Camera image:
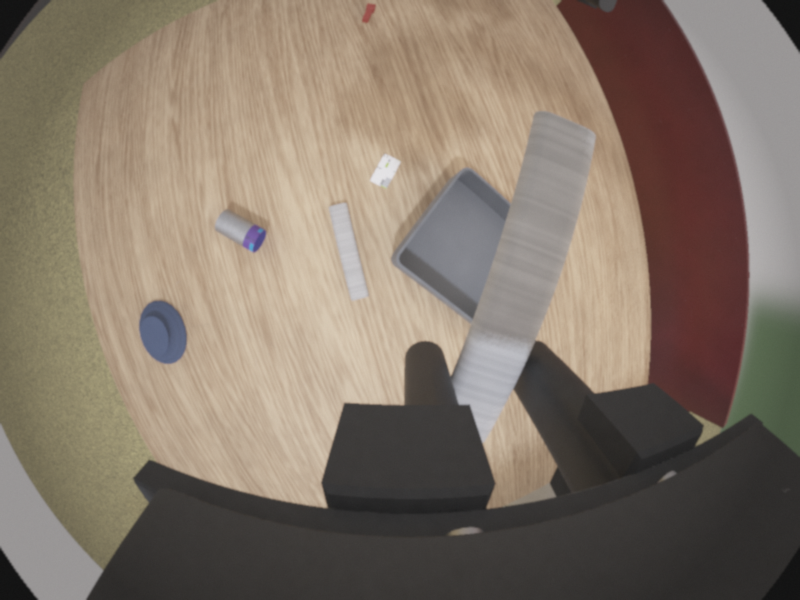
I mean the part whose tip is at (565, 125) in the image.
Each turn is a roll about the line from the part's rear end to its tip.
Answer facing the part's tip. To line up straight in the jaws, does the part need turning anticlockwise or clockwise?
anticlockwise
